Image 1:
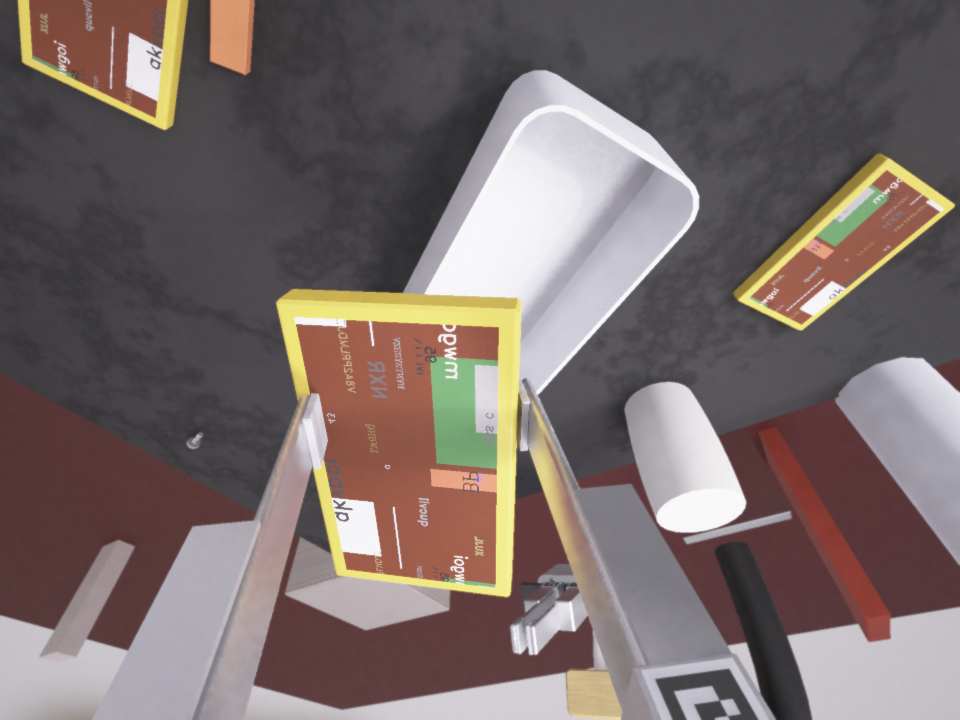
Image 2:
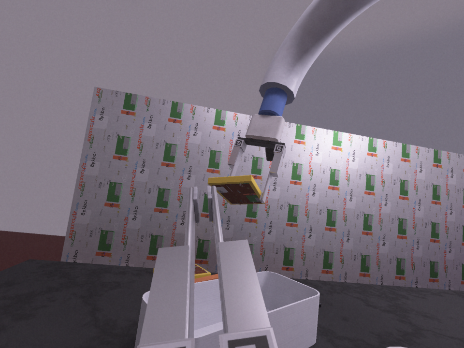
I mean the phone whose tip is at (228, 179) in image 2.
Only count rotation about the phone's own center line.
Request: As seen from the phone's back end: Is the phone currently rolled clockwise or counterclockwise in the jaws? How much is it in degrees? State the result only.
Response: 15° clockwise
